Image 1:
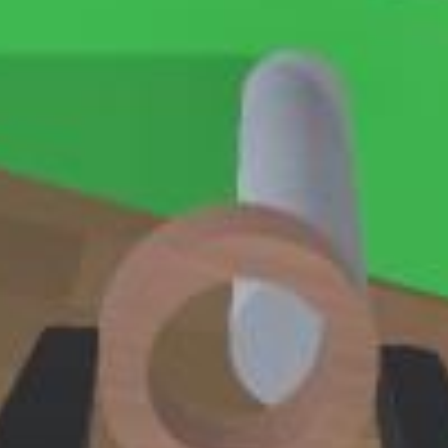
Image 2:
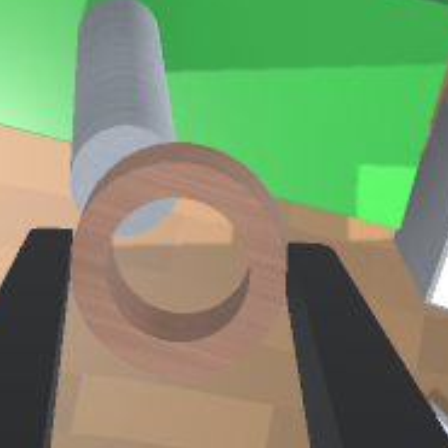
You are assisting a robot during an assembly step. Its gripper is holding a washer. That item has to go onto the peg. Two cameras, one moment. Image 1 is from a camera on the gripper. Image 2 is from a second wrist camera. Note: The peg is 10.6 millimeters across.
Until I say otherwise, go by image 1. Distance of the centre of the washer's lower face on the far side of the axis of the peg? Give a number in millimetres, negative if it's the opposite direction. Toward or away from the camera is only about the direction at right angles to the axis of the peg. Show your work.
Image 1: leading end at (231, 331), peg at (302, 345)
Image 2: leading end at (181, 244), peg at (125, 180)
Let g be the gap along the axis, d the offset away from image 1's camera, and s the offset to the right in image 1
s ≈ -5.0 mm
In image 1 it looks -1.0 mm out along the axis: 0.46 g + 0.89 d + 0.03 s = -1.0
In image 2 it looks 5.8 mm out along the axis: 0.36 g - 0.93 d - 0.05 s = 5.8
Solving: g = 5.5 mm, d = -3.8 mm
=> -3.8

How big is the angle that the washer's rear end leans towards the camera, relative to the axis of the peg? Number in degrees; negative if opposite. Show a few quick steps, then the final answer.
If it were straight, the washer would be seen about 27° from end-on
It's seen about 28° from end-on
Its rear end leans 28 - 27 = 1° away from the camera, so its leading end points towards the camera
=> -1

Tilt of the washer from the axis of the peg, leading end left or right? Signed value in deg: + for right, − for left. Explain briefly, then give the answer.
Leading end at (231, 331)
10 mm back along its center line: (249, 407)
If it were straight, that would be at (228, 406)
The difference has a component of 20.6 px right
At about 15.5 px/mm, that's 20.6 / 15.5 = 1.3 mm
Its rear end leans asin(1.3 / 10) = 7° that way, so its leading end points left
=> -7

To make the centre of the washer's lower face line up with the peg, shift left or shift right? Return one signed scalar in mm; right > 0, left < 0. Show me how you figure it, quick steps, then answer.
Leading end at (231, 331), peg at (302, 345)
Gap along the axis ≈ 5.6 mm
Pushed straight on, it lands at (233, 294)
Its miss has a component of 68.8 px left
Scale that way ≈ 13.7 px/mm
Offset = 68.8 / 13.7 = 5.0 mm
=> +5.0
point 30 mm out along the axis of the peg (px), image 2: (133, 335)
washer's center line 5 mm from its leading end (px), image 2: (177, 268)
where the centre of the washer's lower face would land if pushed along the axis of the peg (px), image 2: (178, 219)

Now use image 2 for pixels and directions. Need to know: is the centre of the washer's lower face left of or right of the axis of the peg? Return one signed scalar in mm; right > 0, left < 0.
+4.6

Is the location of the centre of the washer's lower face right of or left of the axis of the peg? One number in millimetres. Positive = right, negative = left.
+4.6
